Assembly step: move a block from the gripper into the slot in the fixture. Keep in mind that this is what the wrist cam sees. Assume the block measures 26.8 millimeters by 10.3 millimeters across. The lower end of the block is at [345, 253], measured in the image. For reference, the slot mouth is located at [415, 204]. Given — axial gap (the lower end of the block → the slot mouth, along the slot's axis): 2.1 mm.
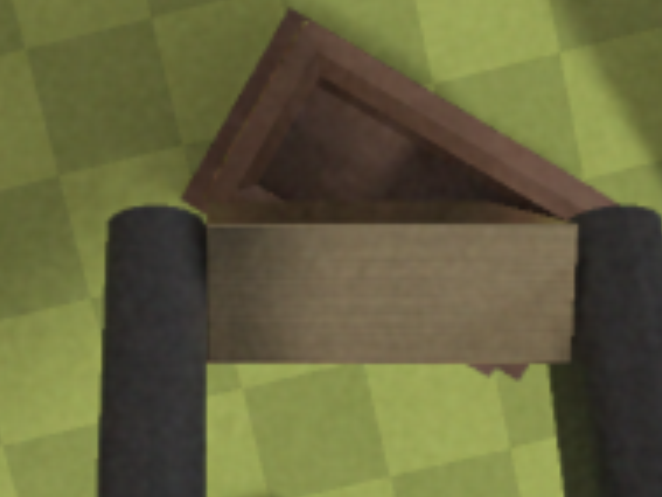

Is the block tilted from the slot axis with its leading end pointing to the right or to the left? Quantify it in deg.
0°

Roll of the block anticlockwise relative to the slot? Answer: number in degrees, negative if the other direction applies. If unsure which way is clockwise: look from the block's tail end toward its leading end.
30

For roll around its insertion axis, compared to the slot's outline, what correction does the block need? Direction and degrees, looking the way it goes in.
Clockwise 30°

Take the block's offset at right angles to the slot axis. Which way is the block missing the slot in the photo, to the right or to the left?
It's missing it to the left.

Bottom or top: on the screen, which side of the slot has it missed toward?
bottom

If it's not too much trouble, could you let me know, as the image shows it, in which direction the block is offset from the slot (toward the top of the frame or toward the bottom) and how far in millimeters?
Toward the bottom of the frame, 4.7 mm

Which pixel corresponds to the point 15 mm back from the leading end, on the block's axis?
[367, 273]

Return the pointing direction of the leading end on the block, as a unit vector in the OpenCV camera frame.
[0.00, -0.15, 0.99]

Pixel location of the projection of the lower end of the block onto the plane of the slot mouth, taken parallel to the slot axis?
[343, 251]
